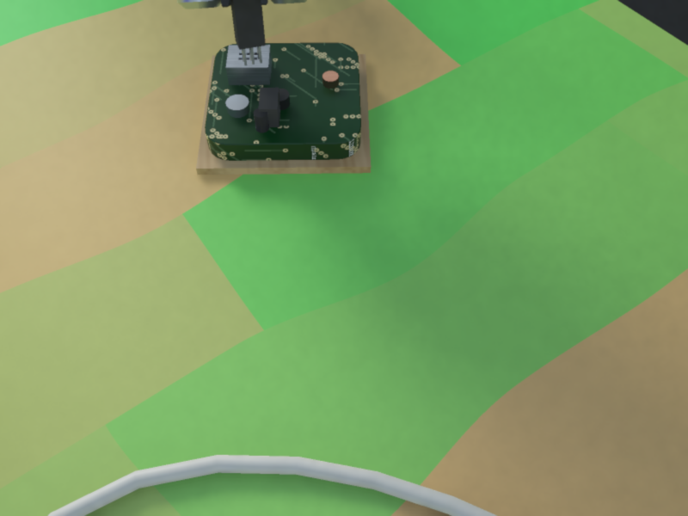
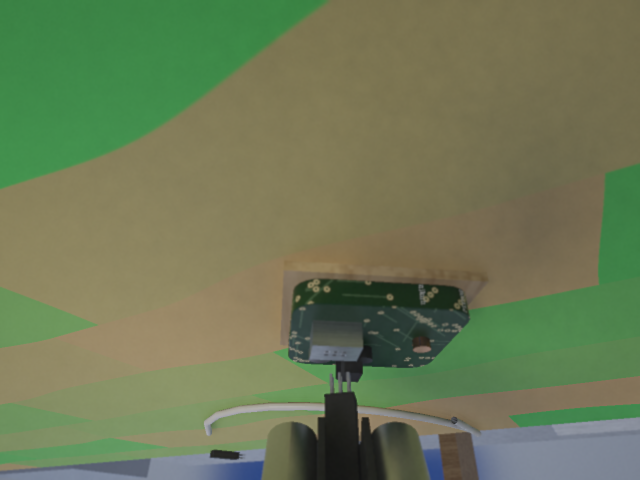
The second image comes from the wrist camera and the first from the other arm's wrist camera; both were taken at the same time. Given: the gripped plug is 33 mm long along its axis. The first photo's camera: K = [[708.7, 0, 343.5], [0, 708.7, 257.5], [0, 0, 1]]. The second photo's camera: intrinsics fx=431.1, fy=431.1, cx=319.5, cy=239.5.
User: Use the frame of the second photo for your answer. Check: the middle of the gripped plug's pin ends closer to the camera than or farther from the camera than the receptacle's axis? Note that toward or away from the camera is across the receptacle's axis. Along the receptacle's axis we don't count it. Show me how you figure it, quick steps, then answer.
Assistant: The second photo: tip at (340, 375), receptacle at (335, 353)
The first photo: tip at (252, 61), receptacle at (248, 56)
Let g be the gap along the axis, d the offset away from the second photo's camera, and s the offset to the right in the second photo
s ≈ 1.3 mm
In the second photo it looks 6.2 mm out along the axis: 0.94 g + 0.33 d = 6.2
In the first photo it looks -2.0 mm out along the axis: 0.78 g - 0.62 d - 0.01 s = -2.0
Solving: g = 3.8 mm, d = 8.0 mm
=> farther

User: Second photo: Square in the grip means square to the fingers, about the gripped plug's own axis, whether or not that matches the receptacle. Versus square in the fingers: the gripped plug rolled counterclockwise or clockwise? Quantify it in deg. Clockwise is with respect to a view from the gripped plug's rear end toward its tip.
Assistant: counterclockwise, 12 degrees

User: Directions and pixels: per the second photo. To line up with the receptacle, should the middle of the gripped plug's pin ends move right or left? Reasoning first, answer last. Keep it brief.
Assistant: Tip at (340, 375), receptacle at (335, 353)
Gap along the axis ≈ 3.8 mm
Pushed straight in, it lands at (339, 362)
Its miss has a component of 4.4 px right
Scale that way ≈ 3.36 px/mm
Offset = 4.4 / 3.36 = 1.3 mm
=> left

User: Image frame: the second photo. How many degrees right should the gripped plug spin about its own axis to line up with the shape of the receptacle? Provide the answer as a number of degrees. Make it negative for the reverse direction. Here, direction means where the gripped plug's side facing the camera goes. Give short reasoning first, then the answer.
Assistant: Across its tip, its midline runs from (330, 376) to (349, 374)
Matched to the receptacle, that would run from (330, 374) to (349, 375)
So it's rolled about 17° left
=> 17

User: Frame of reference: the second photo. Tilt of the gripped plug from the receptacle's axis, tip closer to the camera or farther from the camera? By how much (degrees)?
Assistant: farther, 9 degrees
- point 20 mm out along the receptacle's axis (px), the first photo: (241, 4)
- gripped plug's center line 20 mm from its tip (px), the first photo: (246, 3)
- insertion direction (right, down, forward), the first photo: [0.00, 0.58, 0.82]
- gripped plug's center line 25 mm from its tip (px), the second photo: (343, 465)
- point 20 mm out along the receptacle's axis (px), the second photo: (336, 427)
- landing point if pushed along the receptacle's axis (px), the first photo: (253, 71)

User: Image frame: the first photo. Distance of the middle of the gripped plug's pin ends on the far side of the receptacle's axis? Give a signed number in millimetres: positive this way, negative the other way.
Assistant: -8.0

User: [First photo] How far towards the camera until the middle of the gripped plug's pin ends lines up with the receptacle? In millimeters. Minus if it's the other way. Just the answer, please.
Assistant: -8.0

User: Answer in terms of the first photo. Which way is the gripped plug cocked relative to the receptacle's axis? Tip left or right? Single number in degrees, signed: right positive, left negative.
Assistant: -1
